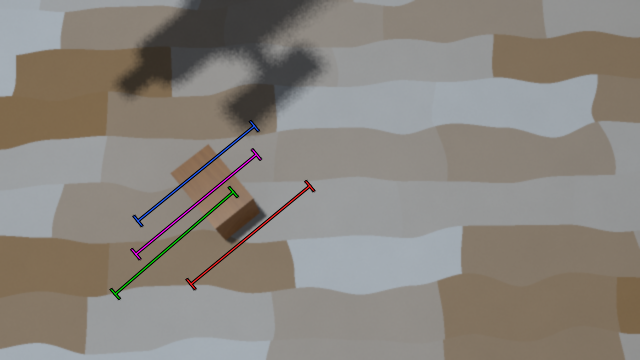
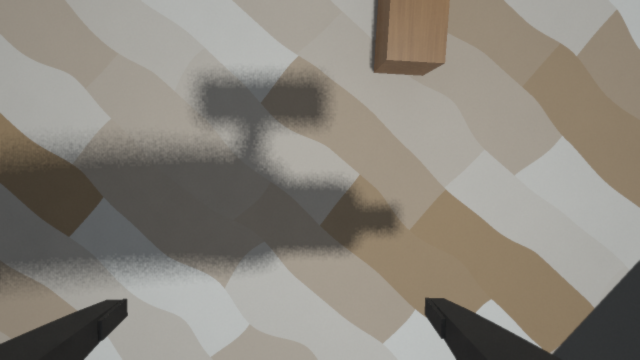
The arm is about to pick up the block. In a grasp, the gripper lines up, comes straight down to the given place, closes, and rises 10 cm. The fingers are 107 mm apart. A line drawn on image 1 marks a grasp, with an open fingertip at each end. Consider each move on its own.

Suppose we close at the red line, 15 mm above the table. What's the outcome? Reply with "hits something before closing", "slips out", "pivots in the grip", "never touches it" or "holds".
never touches it

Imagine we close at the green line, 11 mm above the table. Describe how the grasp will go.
A finger hits the block on the way in.
